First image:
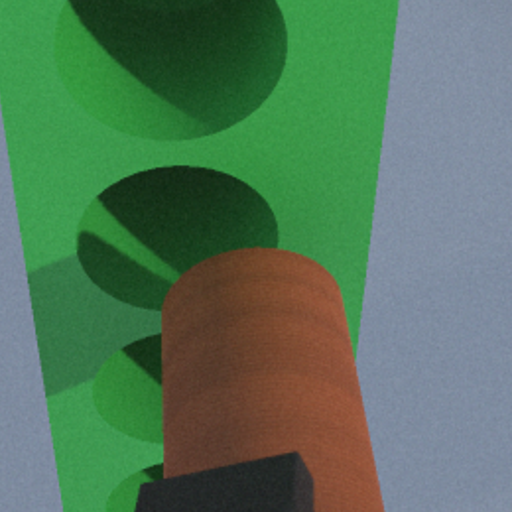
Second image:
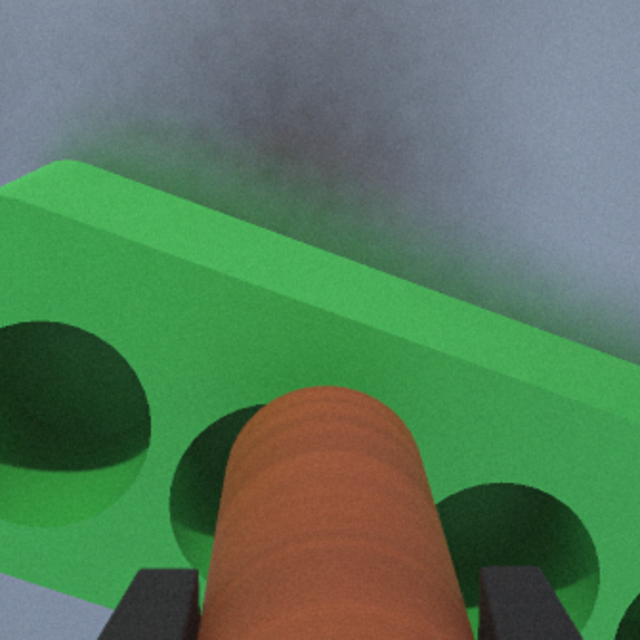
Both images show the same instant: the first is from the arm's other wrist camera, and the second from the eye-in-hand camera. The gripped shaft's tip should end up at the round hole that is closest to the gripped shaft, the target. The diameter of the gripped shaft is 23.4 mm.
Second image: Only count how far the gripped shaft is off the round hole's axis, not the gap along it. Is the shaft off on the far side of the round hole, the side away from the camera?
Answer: No

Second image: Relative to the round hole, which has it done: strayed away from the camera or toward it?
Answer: toward

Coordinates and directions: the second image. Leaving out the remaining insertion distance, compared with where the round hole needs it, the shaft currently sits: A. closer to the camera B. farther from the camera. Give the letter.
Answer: A

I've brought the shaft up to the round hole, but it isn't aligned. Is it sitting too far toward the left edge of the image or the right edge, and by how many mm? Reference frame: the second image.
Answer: The right edge, 6.1 mm
